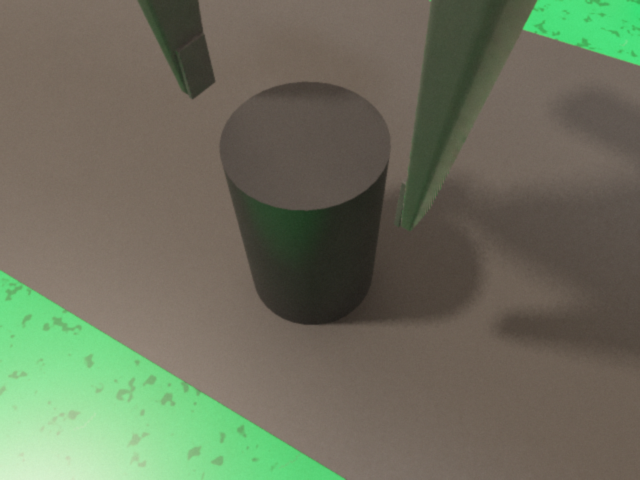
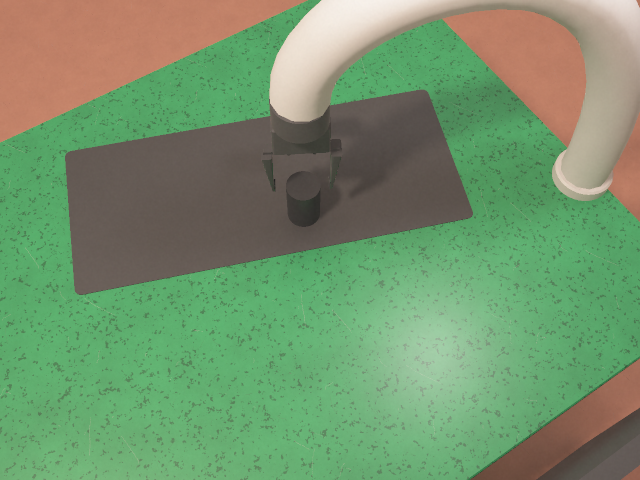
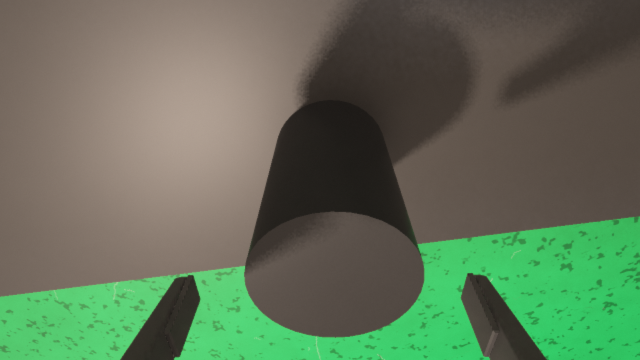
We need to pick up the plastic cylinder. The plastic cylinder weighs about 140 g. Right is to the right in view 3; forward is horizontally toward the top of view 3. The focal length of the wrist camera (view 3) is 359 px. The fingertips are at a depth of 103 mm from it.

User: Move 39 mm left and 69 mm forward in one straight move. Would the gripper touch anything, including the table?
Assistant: No
